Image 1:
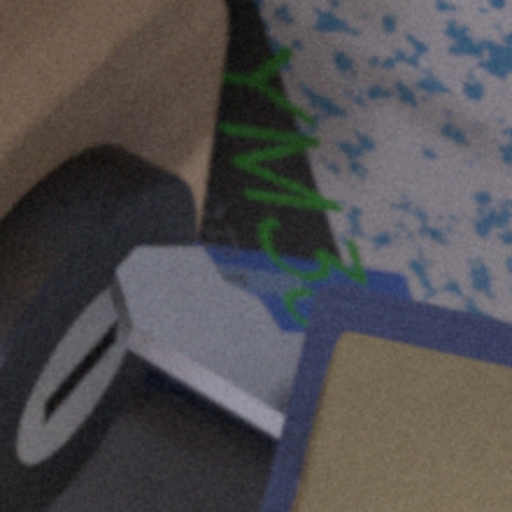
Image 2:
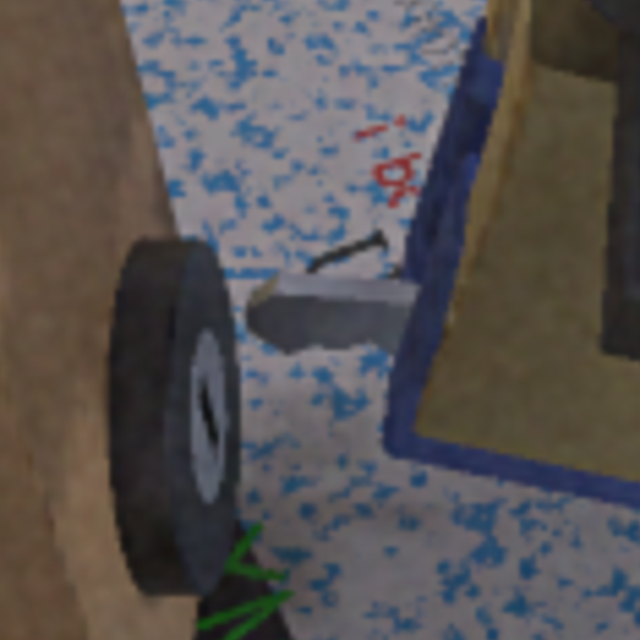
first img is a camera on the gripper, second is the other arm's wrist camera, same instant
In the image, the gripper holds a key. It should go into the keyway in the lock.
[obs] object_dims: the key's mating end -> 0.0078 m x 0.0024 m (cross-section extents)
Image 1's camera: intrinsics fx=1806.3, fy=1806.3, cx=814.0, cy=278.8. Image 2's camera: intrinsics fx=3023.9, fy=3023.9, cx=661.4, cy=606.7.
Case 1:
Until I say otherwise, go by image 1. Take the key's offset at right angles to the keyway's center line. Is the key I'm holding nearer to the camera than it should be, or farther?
It's nearer than it should be.

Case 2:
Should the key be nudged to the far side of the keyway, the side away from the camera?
Yes

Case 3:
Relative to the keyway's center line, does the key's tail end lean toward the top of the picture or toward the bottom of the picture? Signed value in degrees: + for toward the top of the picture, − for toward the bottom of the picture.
-4

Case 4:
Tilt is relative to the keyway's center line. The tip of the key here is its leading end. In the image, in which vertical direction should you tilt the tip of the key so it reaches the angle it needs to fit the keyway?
Down

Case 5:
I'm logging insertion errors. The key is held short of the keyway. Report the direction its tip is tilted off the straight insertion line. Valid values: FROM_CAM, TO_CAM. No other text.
TO_CAM

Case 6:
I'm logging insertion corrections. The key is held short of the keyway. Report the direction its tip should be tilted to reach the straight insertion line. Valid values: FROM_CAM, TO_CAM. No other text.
FROM_CAM

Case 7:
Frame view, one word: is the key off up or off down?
up

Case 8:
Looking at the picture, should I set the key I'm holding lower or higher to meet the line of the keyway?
lower
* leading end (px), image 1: (123, 269)
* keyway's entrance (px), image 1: (81, 370)
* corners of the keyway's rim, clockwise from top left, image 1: (118, 316), (115, 341), (42, 426), (44, 401)
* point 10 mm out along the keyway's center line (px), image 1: (217, 439)
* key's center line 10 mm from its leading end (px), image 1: (264, 354)
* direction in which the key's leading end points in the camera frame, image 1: [-0.84, -0.53, -0.10]
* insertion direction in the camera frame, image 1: [-0.89, -0.46, -0.03]
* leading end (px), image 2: (249, 312)
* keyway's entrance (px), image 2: (208, 416)
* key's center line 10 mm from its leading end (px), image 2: (367, 321)
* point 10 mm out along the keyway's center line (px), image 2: (332, 416)
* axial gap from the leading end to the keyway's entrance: 2 mm
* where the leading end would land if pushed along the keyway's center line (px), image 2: (226, 312)
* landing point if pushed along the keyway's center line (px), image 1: (95, 255)

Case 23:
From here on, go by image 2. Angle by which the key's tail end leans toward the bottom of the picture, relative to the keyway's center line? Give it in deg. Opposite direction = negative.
5

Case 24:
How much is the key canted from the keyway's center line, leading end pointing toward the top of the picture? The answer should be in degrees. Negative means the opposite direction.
5

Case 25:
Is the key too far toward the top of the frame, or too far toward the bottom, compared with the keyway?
Too far toward the top

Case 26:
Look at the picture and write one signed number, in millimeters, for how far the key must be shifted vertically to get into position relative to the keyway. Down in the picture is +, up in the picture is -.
+8 mm
